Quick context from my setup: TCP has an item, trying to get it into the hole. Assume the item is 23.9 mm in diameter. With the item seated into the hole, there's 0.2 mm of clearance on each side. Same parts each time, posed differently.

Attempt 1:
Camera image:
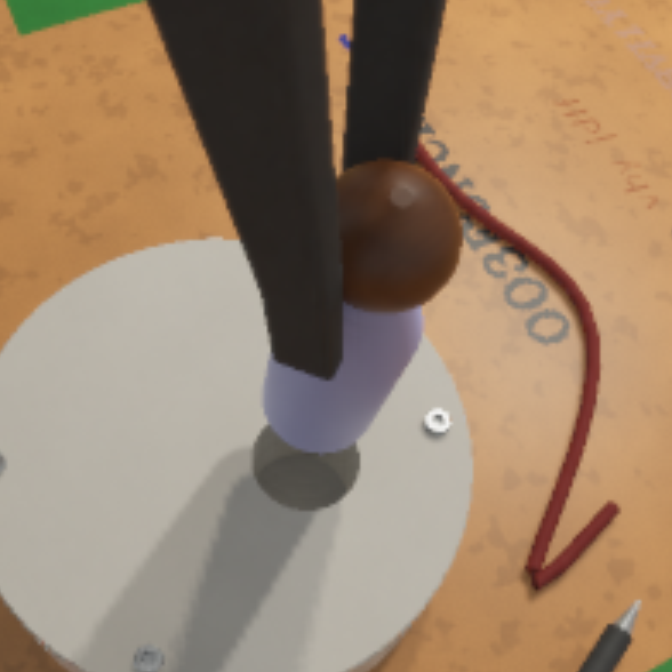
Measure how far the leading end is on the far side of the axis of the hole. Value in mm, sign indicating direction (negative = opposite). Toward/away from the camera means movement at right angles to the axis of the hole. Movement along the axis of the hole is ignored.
6

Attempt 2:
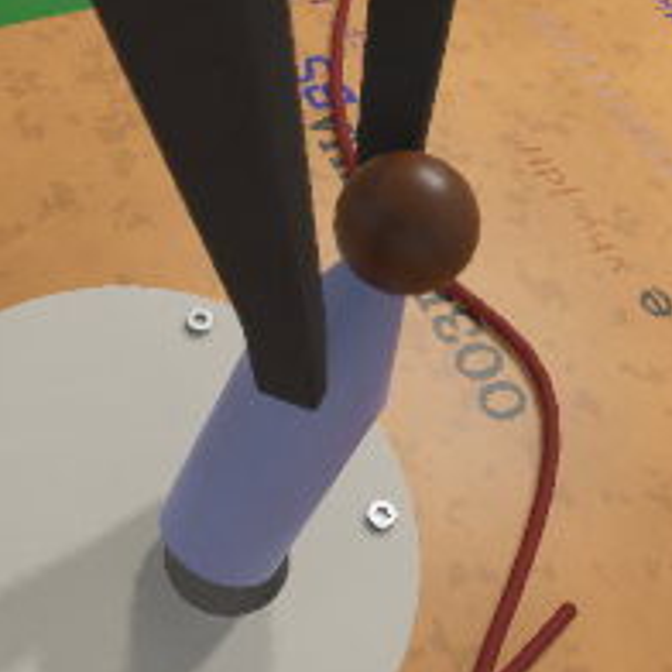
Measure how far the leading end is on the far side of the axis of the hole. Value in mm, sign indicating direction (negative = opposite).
0
